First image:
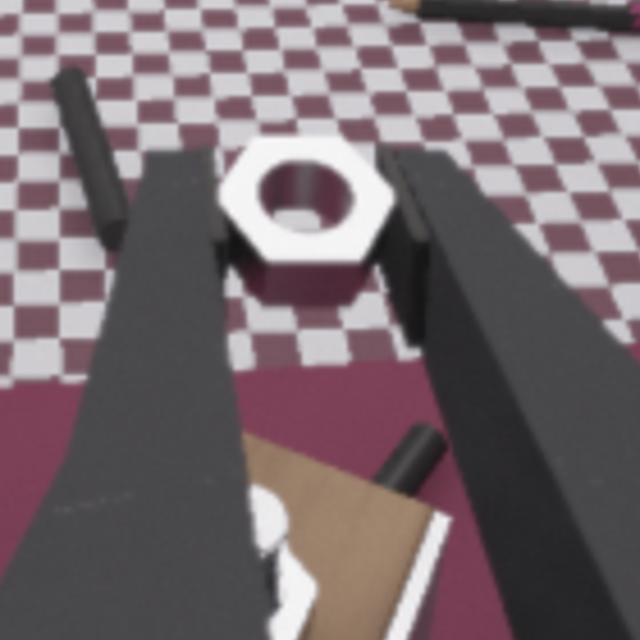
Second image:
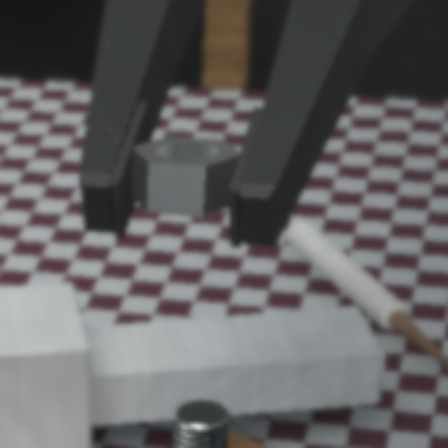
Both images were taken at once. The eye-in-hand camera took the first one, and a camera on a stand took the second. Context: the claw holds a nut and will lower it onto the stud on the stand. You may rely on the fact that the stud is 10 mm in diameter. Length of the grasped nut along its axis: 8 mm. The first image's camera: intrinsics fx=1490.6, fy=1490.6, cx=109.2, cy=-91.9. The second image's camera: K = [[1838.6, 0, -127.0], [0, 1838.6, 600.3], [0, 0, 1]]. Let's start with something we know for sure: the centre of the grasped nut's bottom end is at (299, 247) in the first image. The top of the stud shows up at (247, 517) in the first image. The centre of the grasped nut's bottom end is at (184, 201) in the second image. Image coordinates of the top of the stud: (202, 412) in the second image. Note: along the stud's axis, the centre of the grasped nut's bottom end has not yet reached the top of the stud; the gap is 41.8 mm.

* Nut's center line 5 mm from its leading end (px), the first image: (302, 217)
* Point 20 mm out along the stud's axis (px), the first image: (253, 402)
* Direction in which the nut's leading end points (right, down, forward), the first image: [0.00, 0.78, 0.62]
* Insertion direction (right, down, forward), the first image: [0.01, 0.86, 0.51]
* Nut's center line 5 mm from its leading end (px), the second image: (186, 171)
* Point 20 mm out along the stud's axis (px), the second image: (206, 314)
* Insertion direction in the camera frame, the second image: [0.07, 0.80, 0.60]
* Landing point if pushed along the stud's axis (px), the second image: (177, 415)
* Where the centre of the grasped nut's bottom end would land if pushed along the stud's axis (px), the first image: (280, 503)
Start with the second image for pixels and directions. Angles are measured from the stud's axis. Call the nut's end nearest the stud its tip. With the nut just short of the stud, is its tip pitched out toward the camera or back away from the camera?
Out toward the camera
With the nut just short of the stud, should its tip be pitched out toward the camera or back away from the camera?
Back away from the camera
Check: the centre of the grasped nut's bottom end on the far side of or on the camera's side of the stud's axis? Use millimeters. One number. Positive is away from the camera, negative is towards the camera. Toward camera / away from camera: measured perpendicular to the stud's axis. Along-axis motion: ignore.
-1.2
